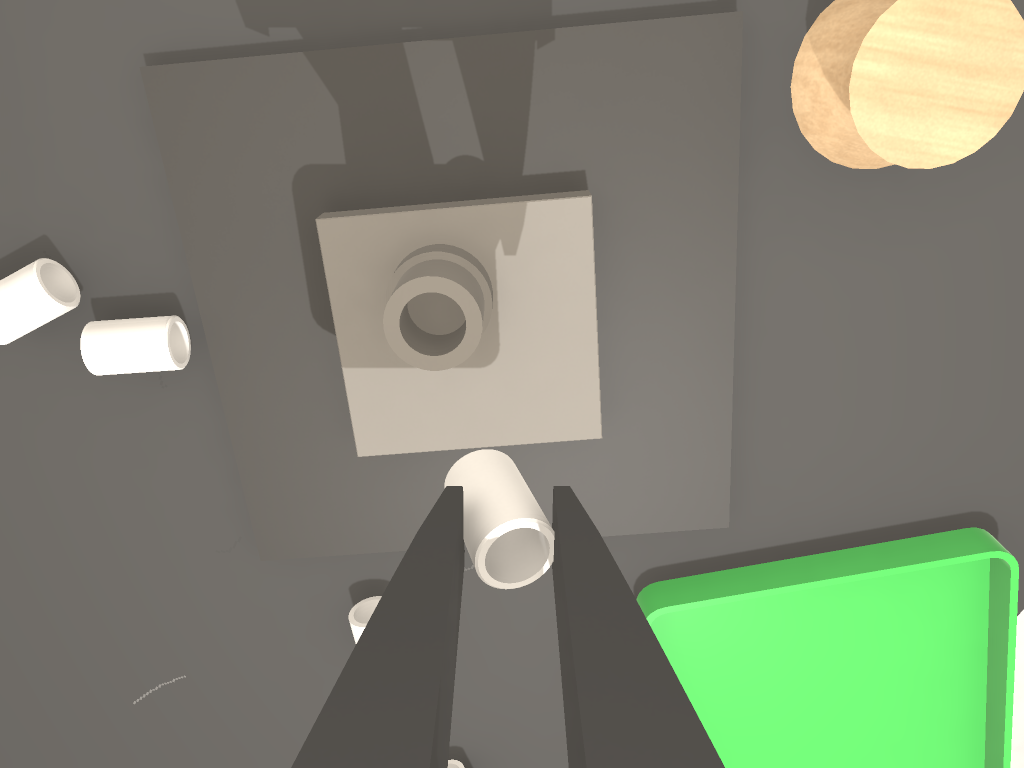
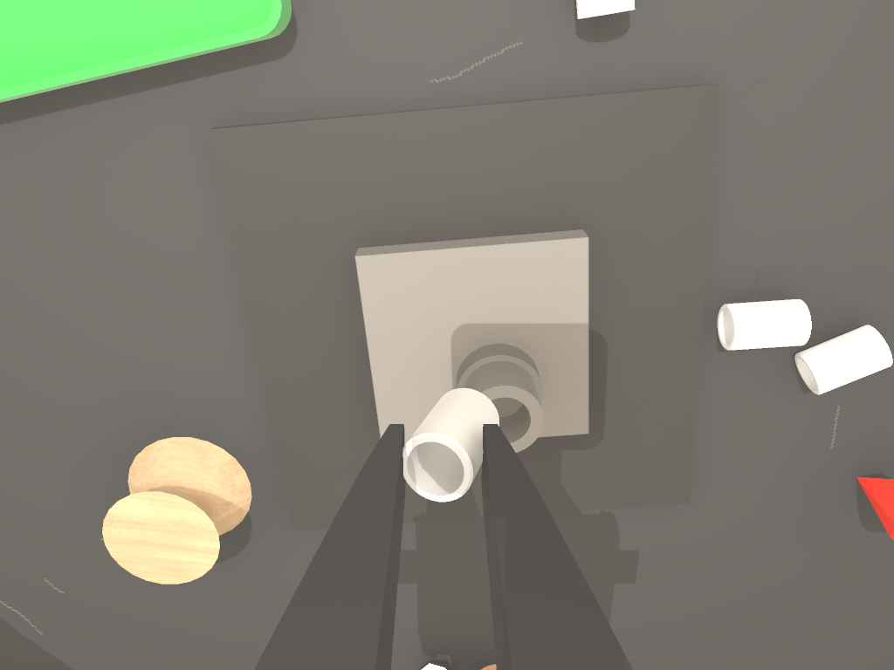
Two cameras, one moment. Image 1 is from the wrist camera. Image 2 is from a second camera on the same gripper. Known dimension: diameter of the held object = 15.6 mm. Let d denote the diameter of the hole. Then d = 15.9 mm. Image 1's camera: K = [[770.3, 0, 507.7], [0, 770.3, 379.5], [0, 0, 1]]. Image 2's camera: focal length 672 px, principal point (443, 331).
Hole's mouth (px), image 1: (432, 324)
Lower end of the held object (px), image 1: (481, 482)
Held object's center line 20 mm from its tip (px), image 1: (510, 541)
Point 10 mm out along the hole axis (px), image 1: (428, 338)
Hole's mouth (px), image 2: (503, 421)
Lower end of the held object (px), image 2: (467, 418)
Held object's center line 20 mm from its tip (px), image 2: (441, 459)
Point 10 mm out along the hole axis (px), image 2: (506, 439)
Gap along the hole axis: 36.5 mm
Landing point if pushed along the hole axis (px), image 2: (462, 353)
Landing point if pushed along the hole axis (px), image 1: (486, 408)
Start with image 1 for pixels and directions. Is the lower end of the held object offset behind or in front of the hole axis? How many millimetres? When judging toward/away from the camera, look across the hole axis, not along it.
Behind, 19.5 mm
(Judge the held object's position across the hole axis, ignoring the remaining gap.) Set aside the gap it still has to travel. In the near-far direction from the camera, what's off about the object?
It's too far from the camera.
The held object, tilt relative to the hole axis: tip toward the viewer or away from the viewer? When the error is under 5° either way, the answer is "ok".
ok
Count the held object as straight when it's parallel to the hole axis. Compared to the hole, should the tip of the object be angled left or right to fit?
Right.
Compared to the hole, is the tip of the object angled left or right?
Left.
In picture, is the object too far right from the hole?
Yes
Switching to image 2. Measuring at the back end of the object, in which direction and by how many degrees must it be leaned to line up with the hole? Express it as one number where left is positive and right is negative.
-16°
